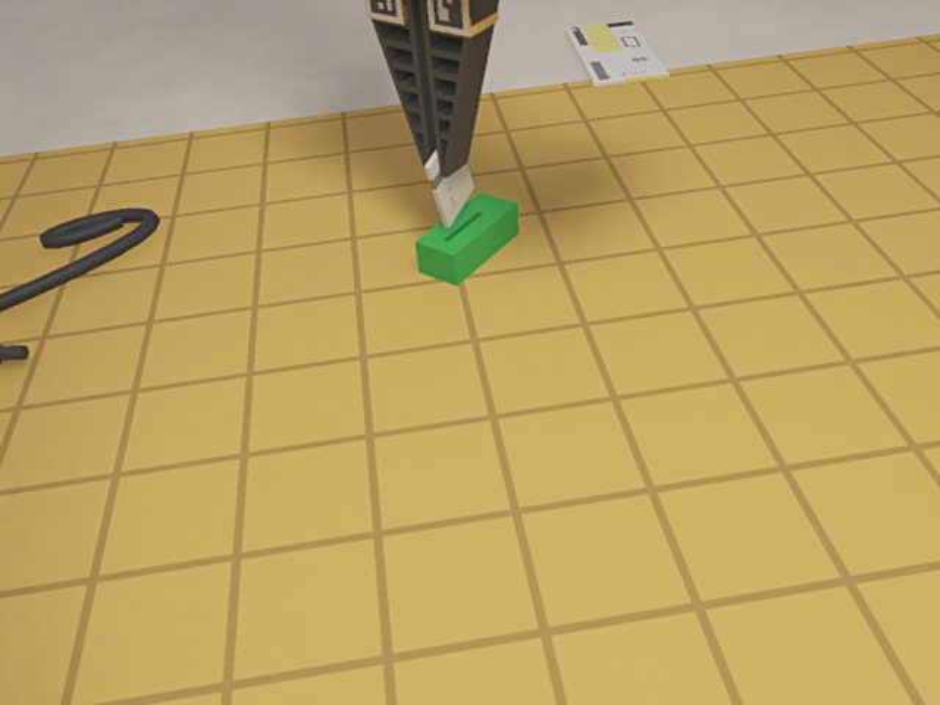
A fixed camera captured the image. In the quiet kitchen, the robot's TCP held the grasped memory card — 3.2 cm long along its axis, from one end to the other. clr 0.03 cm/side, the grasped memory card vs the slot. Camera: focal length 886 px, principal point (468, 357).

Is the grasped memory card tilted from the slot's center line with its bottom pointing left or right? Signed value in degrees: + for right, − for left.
9
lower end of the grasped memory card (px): (459, 207)
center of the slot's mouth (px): (463, 225)
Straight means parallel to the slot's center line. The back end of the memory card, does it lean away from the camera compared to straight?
No
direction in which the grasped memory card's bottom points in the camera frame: [0.22, 0.60, 0.77]
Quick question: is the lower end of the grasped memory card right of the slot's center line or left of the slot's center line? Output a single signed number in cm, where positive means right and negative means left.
-0.08
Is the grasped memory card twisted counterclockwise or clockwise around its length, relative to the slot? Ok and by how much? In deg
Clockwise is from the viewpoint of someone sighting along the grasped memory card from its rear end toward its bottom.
counterclockwise, 8°
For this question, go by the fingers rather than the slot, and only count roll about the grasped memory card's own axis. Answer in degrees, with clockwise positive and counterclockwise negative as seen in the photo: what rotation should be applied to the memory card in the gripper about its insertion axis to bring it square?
+8°
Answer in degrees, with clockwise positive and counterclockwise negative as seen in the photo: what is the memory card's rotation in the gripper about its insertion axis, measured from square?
-8°
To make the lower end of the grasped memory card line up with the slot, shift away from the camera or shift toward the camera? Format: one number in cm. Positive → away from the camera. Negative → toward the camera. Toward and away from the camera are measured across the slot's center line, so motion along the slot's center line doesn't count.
-0.65
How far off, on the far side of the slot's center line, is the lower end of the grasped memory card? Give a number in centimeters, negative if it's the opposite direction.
0.65
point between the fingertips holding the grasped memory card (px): (446, 167)
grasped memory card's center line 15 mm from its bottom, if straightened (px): (456, 174)
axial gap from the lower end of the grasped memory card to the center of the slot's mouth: 0.49 cm
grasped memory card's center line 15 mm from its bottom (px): (451, 180)
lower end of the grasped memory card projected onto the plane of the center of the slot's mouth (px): (460, 217)
